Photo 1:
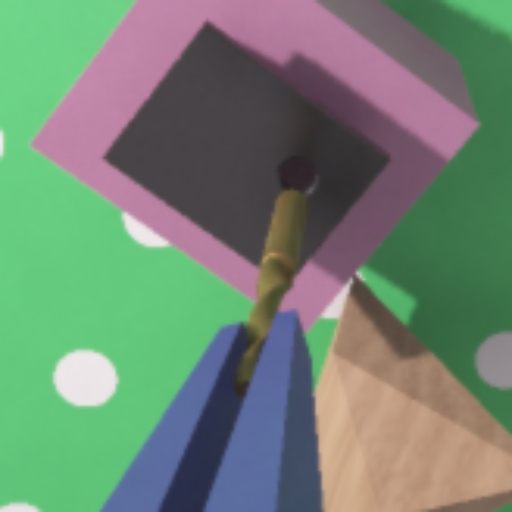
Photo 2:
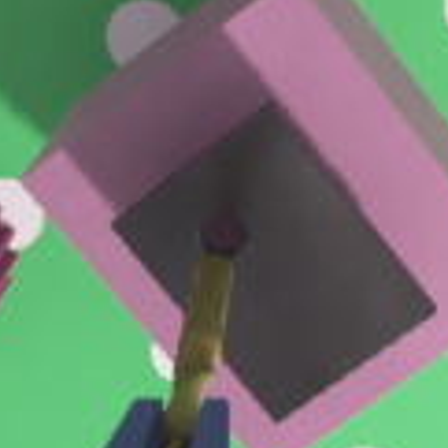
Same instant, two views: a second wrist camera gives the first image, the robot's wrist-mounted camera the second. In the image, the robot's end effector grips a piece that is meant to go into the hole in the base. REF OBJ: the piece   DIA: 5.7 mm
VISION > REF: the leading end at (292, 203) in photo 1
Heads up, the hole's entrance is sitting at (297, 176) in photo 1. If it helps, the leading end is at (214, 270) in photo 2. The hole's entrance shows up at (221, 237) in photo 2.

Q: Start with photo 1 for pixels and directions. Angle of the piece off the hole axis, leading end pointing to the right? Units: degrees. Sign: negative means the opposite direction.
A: +1
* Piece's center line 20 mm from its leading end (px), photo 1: (282, 251)
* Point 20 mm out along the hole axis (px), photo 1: (290, 218)
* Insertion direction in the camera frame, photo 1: [-0.01, -0.21, 0.98]
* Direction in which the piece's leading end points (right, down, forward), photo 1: [0.00, -0.22, 0.98]
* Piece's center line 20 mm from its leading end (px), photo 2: (203, 329)
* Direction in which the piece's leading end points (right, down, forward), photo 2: [0.00, -0.22, 0.98]
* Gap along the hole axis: 13.2 mm
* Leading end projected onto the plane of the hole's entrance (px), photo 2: (222, 237)
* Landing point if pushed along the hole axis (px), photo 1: (296, 176)
